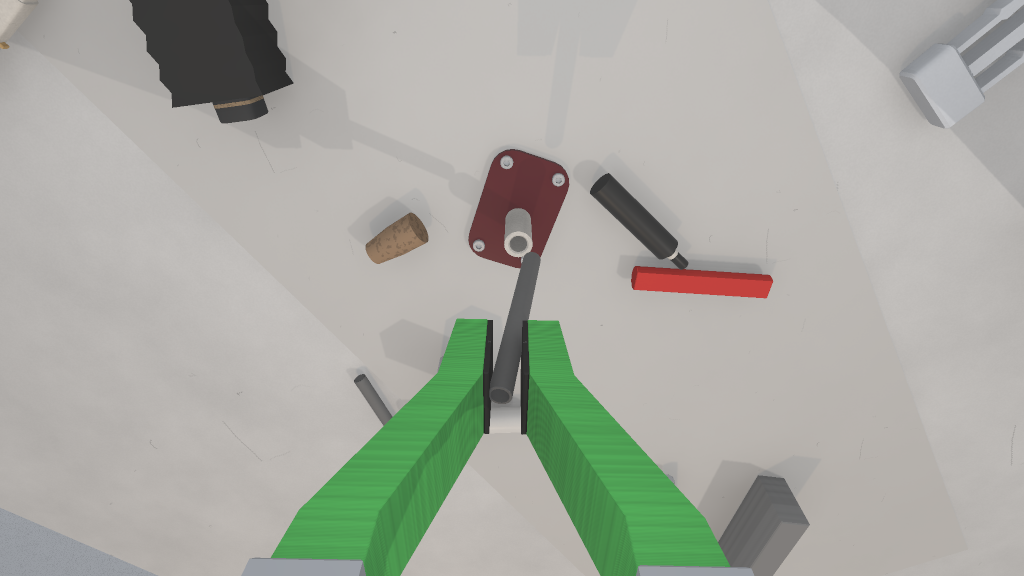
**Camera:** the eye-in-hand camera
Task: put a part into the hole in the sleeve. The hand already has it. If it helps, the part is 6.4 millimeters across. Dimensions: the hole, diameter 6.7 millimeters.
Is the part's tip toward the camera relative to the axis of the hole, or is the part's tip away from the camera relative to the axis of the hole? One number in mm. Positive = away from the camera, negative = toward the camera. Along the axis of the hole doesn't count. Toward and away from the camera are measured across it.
+0.8
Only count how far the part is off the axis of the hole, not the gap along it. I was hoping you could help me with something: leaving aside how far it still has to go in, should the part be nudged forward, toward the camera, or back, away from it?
forward
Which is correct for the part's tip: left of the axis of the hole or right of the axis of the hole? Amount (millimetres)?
Right, 4.8 mm
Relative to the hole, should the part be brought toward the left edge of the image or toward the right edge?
It should be brought toward the left edge.
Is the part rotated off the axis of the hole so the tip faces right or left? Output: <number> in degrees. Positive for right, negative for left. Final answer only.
+9
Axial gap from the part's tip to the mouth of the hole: 11.3 mm
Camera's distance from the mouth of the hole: 19.0 cm
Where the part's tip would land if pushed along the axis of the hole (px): [531, 246]
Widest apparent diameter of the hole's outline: 18 px
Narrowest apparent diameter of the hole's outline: 16 px
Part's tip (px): [531, 259]
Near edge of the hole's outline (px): [518, 236]
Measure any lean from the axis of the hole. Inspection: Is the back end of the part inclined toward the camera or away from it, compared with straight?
The back end is inclined 4° away from the camera.
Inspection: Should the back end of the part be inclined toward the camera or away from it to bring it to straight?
The back end should be inclined 4° toward the camera.
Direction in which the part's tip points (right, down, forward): [0.15, -0.57, 0.81]
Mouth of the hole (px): [518, 244]
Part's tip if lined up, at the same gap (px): [518, 258]
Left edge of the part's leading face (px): [523, 259]
